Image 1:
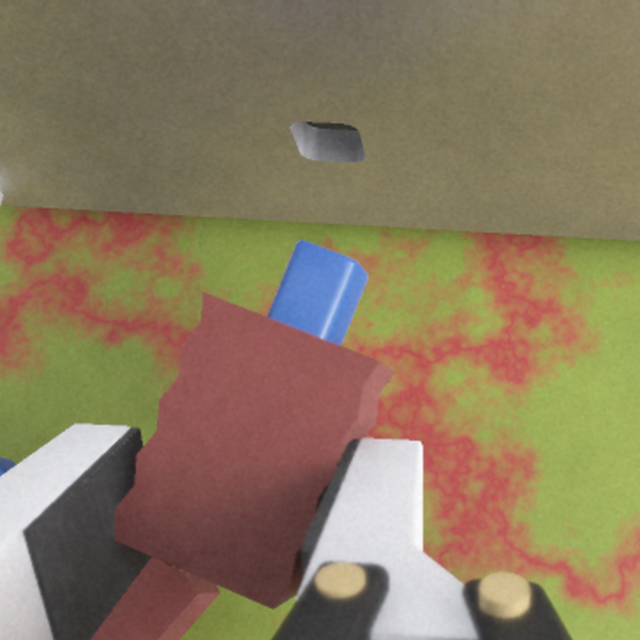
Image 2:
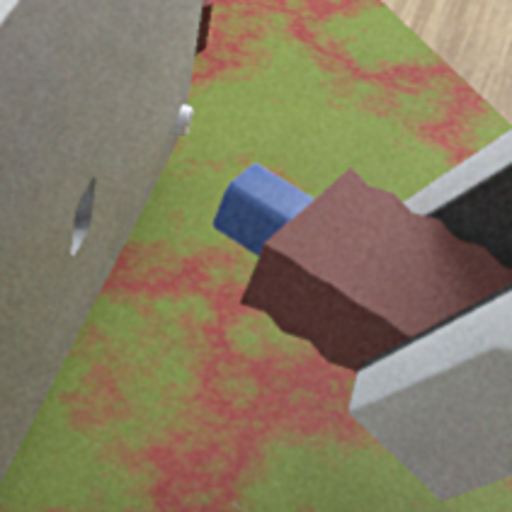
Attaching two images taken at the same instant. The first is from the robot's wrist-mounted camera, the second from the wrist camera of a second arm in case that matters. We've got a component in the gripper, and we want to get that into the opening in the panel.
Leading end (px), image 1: (334,257)
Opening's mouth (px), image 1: (328,143)
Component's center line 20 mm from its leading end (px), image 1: (280,393)
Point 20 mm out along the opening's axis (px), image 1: (314,265)
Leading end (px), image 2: (233,195)
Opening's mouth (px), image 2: (83,216)
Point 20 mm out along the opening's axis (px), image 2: (208,246)
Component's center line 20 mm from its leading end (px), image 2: (345,265)
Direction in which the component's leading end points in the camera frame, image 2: [-0.76, -0.56, 0.32]
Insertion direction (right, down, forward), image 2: [-0.94, -0.26, 0.23]
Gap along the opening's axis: 22 mm
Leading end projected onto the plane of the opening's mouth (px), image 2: (96,162)
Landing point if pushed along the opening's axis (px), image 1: (350,115)
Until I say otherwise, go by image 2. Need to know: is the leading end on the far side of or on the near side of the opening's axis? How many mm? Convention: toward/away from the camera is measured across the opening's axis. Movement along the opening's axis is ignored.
0 mm
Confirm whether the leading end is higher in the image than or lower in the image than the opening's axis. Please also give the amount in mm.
Higher, 8 mm
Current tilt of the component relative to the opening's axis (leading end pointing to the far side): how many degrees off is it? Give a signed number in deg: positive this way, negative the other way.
9
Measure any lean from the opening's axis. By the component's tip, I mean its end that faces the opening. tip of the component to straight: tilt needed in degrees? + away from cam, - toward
-9°
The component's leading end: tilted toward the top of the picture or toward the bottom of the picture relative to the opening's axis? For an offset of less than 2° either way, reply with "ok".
Up
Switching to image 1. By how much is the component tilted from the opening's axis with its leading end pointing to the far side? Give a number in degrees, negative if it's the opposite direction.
-14
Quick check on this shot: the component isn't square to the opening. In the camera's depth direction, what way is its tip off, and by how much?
Toward the camera, 14°
